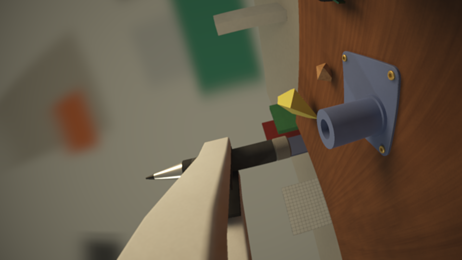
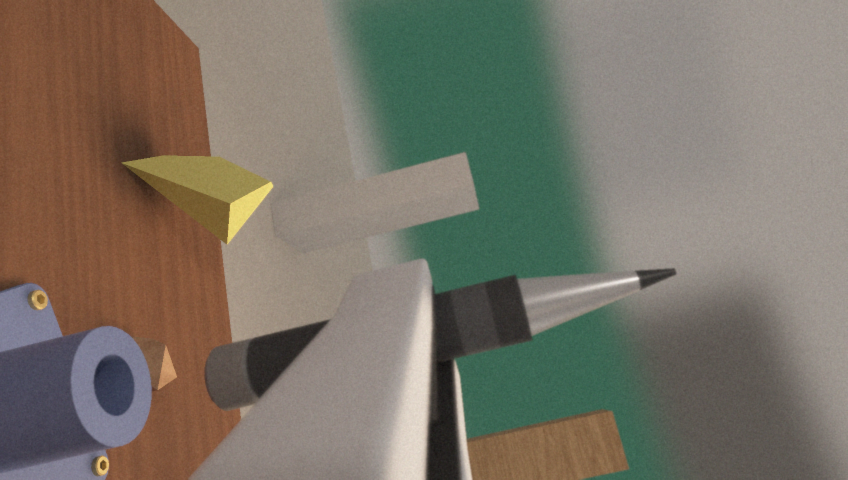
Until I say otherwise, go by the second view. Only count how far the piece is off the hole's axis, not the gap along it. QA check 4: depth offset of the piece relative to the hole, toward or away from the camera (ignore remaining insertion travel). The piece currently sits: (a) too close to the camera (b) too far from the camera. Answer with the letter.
a
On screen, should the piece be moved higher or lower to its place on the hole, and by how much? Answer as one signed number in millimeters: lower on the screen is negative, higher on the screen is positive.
+3.9 mm
